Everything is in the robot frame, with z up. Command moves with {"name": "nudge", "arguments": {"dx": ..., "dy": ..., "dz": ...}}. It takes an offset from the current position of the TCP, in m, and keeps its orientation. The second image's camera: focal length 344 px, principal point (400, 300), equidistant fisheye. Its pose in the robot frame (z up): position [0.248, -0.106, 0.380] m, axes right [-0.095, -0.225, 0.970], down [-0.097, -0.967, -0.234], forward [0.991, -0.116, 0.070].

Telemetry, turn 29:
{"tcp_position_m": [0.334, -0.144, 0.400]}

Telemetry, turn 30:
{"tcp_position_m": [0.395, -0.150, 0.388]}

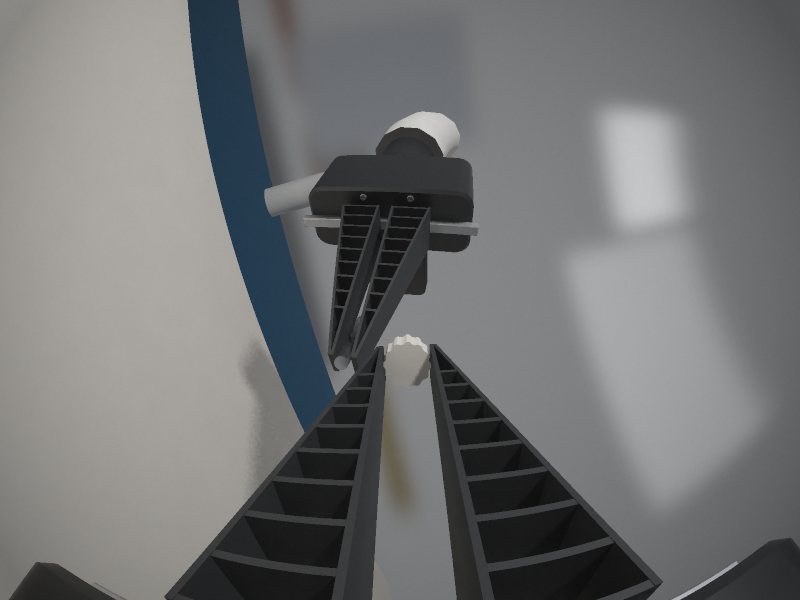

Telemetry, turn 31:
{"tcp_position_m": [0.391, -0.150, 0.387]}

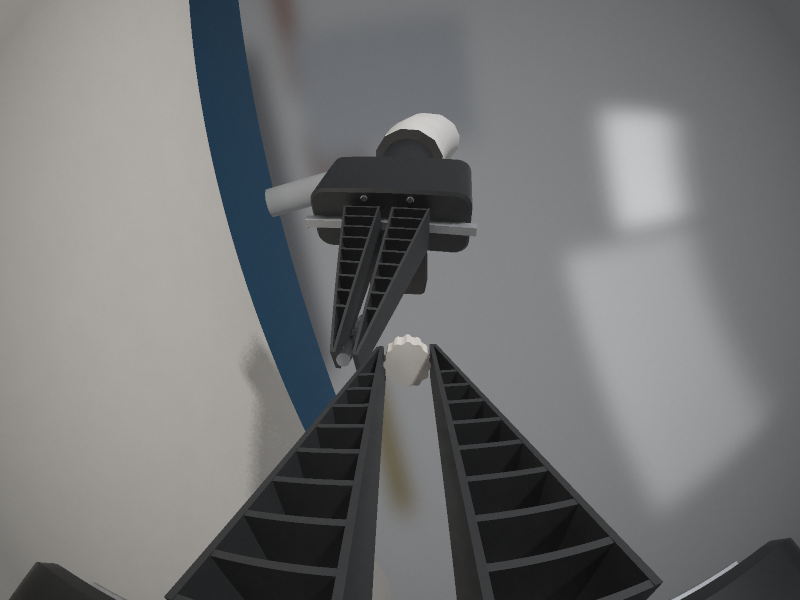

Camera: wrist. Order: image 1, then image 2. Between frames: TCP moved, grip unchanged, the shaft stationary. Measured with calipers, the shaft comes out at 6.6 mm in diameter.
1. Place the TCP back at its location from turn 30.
{"name": "nudge", "arguments": {"dx": 0.004, "dy": 0.000, "dz": 0.001}}
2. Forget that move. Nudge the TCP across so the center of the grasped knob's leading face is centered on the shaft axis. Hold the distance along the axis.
{"name": "nudge", "arguments": {"dx": 0.003, "dy": 0.003, "dz": -0.030}}
